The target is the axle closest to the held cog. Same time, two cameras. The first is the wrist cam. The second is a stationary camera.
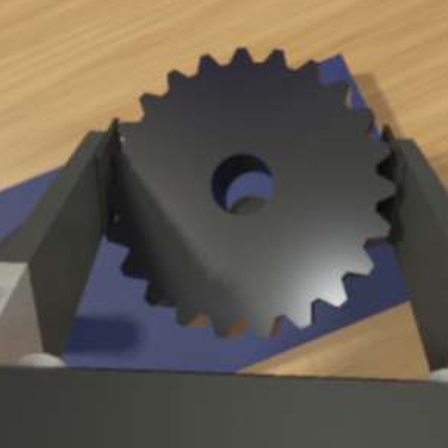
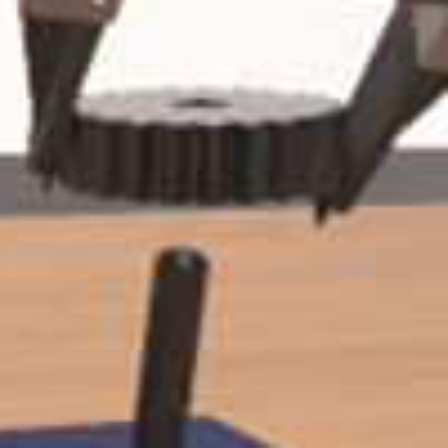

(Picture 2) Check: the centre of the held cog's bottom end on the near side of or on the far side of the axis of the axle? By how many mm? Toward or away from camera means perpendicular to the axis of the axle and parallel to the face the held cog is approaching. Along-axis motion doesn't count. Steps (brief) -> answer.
Lower end at [196, 181], axle at [183, 250]
Gap along the axis ≈ 12.9 mm
Pushed straight on, it lands at [188, 248]
Its miss has a component of 2.1 px to the far side
Scale that way ≈ 1.02 px/mm
Offset = 2.1 / 1.02 = 2.1 mm
So: Far side, 2.1 mm

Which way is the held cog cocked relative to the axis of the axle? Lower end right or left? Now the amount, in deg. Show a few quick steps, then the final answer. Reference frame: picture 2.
Lower end at [196, 181]
10 mm back along its center line: [198, 129]
If it were straight, that would be at [203, 129]
The difference has a component of 5.1 px left
At about 5.4 px/mm, that's 5.1 / 5.4 = 0.9 mm
Its upper end leans asin(0.9 / 10) = 5° that way, so its lower end points right
So: Right, 5°
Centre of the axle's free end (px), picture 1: [251, 217]
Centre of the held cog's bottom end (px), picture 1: [253, 199]
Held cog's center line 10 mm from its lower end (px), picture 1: [245, 189]
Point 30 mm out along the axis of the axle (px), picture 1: [241, 192]
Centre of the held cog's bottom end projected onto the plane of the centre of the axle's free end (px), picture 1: [256, 209]

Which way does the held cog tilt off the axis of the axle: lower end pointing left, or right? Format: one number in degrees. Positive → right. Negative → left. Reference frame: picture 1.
5

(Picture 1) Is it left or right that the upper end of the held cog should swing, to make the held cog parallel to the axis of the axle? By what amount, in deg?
Right, 5°
